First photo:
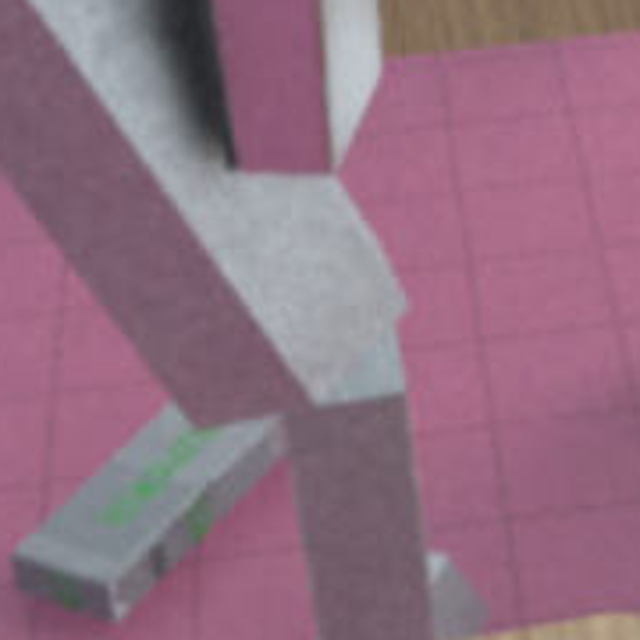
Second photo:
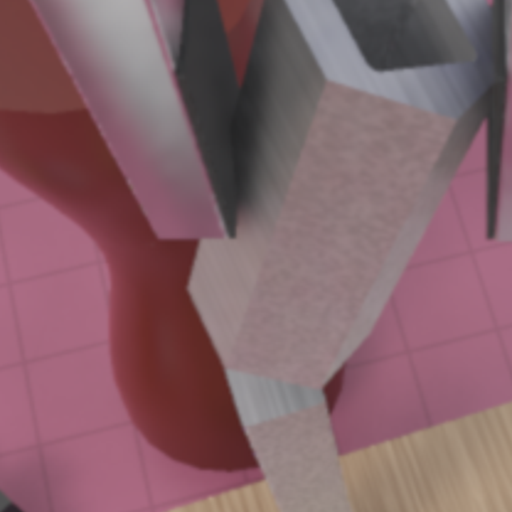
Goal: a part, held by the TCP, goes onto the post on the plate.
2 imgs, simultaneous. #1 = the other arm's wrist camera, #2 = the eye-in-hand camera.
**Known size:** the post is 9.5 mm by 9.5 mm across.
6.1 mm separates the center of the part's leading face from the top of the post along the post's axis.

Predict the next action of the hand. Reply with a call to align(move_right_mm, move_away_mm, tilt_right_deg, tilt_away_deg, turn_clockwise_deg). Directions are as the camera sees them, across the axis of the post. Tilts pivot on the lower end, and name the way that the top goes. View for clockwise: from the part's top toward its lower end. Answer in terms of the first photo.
align(3.0, 4.0, 21, -1, 8)
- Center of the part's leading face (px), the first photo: x=291, y=337
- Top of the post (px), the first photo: x=337, y=364
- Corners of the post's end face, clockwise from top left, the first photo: x=269, y=338, x=392, y=318, x=407, y=391, x=278, y=412
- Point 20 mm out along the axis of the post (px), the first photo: x=303, y=142
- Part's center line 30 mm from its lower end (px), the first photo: x=69, y=18
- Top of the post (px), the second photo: x=272, y=378
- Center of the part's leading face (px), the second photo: x=280, y=312
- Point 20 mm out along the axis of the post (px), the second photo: x=242, y=283
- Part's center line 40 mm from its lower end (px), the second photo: x=396, y=23
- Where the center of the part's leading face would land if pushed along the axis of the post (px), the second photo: x=288, y=340
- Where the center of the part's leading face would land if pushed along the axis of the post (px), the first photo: x=302, y=402
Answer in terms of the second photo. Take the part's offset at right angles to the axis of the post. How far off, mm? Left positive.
-2.9 mm
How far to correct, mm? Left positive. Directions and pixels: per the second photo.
2.9 mm
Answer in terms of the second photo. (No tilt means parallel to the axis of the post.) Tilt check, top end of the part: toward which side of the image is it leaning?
Right
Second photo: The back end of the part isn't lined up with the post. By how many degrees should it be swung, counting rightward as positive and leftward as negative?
-21°
